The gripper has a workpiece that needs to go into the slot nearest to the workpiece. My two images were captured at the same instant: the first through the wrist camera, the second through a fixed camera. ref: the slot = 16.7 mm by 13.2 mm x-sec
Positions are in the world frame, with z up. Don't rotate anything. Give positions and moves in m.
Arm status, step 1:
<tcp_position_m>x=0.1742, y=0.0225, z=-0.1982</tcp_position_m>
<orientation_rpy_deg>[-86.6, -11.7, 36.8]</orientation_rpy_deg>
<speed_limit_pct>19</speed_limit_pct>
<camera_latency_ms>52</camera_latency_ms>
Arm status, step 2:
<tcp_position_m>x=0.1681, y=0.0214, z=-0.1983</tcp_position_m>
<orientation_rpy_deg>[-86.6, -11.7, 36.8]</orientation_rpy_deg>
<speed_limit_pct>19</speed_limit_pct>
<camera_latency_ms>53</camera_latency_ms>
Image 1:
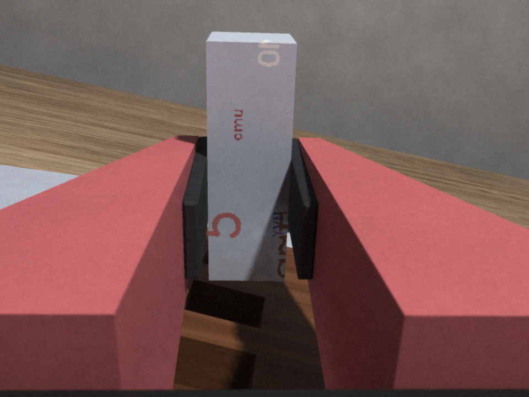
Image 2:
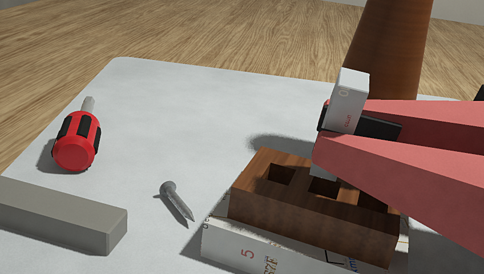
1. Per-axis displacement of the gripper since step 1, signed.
x=-0.0061, y=-0.0011, z=-0.0001
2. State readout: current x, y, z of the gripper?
x=0.1681, y=0.0214, z=-0.1983
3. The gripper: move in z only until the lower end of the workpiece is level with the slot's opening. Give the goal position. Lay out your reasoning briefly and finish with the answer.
Now at x=0.1681, y=0.0214, z=-0.1983
Move by x=0.0000, y=0.0000, z=-0.0080
x: 0.1681 + 0.0000 = 0.1681
y: 0.0214 + 0.0000 = 0.0214
z: -0.1983 - 0.0080 = -0.2063
=> x=0.1681, y=0.0214, z=-0.2063
